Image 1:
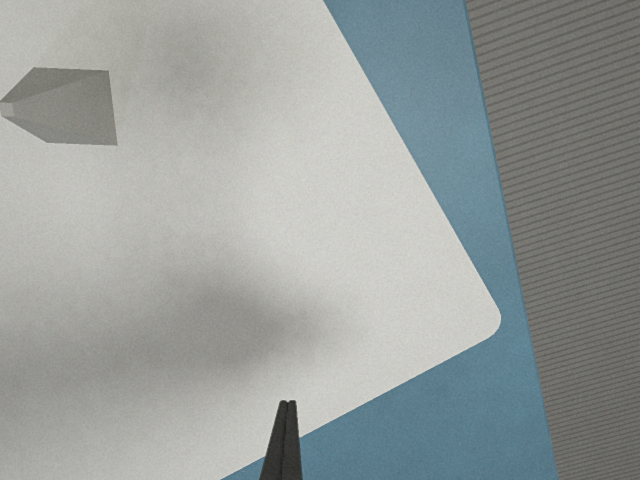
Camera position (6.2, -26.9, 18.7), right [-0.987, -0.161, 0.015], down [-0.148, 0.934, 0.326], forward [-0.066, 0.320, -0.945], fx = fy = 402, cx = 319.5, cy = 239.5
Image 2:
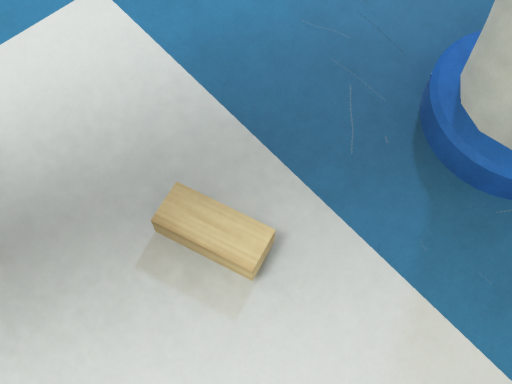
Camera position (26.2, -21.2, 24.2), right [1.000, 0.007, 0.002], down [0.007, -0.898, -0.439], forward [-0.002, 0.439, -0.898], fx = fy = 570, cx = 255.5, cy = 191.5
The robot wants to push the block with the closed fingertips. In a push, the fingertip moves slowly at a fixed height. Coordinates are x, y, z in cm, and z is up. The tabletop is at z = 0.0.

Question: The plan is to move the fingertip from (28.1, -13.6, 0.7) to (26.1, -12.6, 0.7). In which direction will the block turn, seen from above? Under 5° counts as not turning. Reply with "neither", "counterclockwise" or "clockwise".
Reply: neither
